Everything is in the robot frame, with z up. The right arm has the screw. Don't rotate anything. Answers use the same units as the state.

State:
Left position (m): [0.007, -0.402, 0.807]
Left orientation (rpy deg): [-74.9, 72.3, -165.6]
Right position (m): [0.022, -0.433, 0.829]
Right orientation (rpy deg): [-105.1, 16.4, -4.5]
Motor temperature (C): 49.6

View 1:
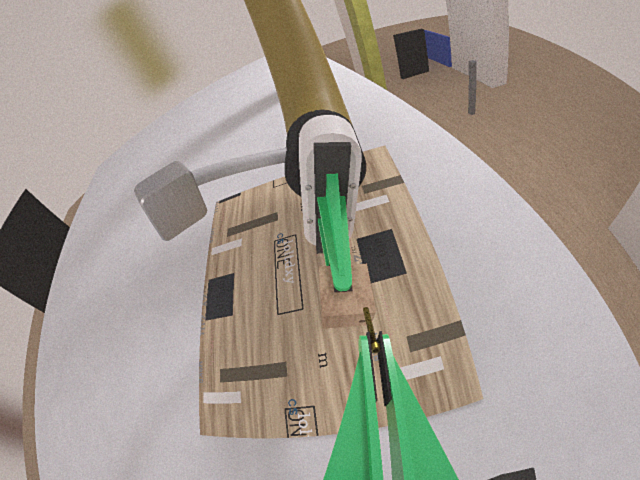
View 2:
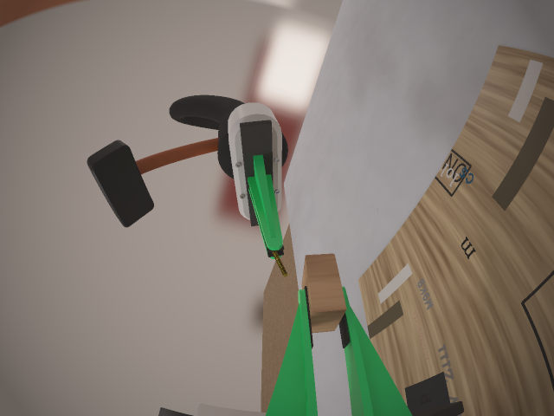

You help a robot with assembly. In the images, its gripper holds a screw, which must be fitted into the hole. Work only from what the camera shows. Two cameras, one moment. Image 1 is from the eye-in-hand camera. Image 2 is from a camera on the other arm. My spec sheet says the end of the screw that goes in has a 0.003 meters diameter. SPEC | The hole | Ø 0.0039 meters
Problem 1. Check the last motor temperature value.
49.6 C
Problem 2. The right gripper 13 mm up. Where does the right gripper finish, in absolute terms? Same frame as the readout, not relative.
[0.022, -0.433, 0.842]
